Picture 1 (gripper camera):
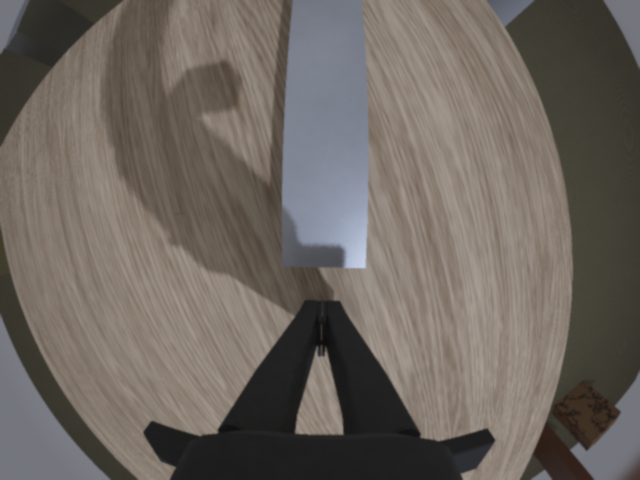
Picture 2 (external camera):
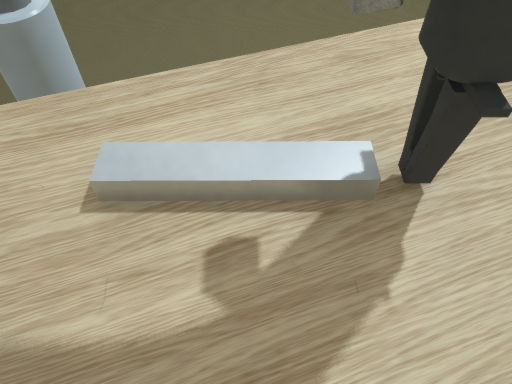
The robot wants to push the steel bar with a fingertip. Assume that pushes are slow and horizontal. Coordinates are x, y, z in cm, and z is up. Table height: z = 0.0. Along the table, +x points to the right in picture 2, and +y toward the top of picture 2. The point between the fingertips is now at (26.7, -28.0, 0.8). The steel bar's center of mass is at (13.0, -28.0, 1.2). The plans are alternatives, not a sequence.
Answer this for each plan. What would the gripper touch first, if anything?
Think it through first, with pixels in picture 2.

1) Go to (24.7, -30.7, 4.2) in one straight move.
Path of the gripper's tip: (414, 173) to (411, 169)
Height above the table: 0.8 cm to 4.2 cm
Nothing is in the way.
Answer: Nothing

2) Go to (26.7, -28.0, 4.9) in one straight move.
Path of the gripper's tip: (414, 173) to (432, 134)
Height above the table: 0.8 cm to 4.9 cm
Nothing is in the way.
Answer: Nothing

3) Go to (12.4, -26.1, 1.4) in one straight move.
Path of the gripper's tip: (414, 173) to (230, 151)
Height above the table: 0.8 cm to 1.4 cm
After 2.4 cm, a finger hits the steel bar at (371, 146).
Answer: The steel bar

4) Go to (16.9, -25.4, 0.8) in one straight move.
Path of the gripper's tip: (414, 173) to (286, 150)
Height above the table: 0.8 cm to 0.8 cm
After 2.4 cm, a finger hits the steel bar at (371, 143).
Answer: The steel bar

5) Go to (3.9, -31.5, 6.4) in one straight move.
Path of the gripper's tip: (414, 173) to (82, 156)
Height above the table: 0.8 cm to 6.4 cm
After 2.4 cm, a finger hits the steel bar at (373, 153).
Answer: The steel bar
